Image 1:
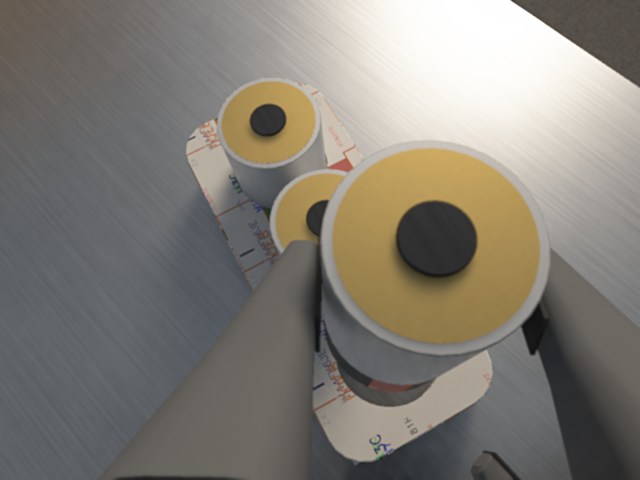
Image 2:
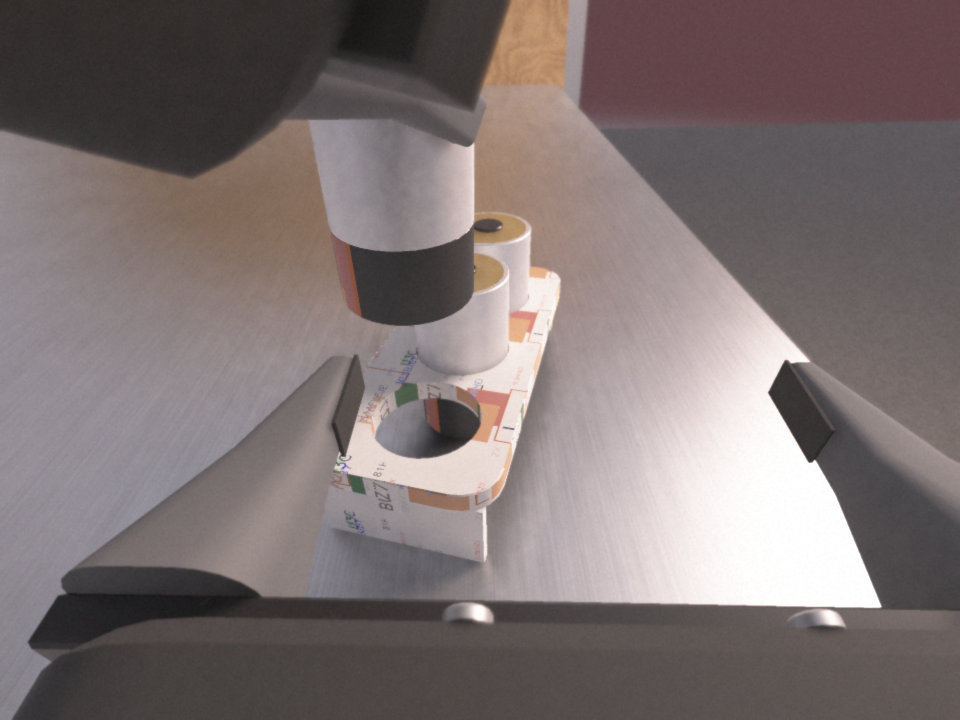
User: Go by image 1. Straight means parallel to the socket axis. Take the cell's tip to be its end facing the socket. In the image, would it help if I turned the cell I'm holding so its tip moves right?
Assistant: Yes
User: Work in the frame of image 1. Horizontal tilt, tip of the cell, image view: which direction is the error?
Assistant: Left
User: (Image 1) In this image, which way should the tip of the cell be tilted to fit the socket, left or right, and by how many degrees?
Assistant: Right, 3 degrees
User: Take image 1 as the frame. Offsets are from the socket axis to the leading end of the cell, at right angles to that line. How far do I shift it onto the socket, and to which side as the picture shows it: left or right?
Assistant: 1 mm to the right
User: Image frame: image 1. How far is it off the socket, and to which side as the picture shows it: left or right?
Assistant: 1 mm to the left
